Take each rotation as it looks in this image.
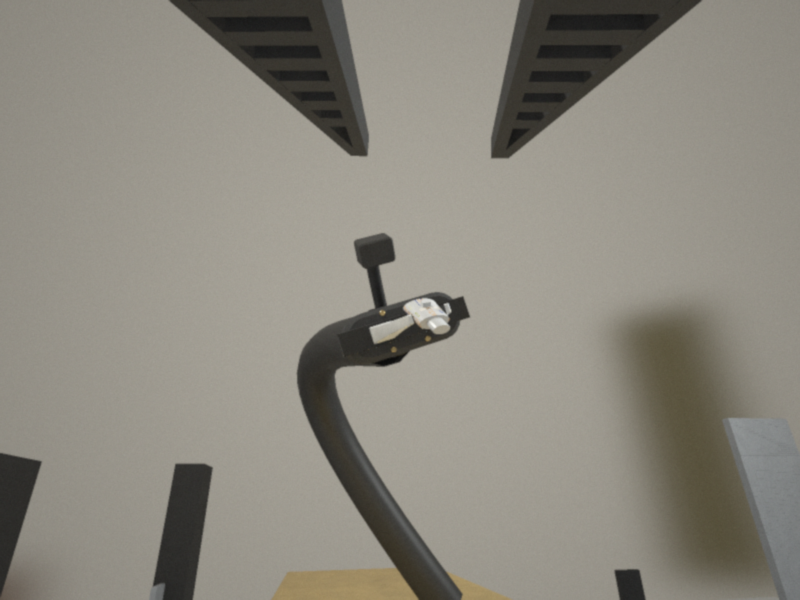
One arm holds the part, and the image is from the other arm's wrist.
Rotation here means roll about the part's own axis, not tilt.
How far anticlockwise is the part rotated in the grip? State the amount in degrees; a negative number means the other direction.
-9.4
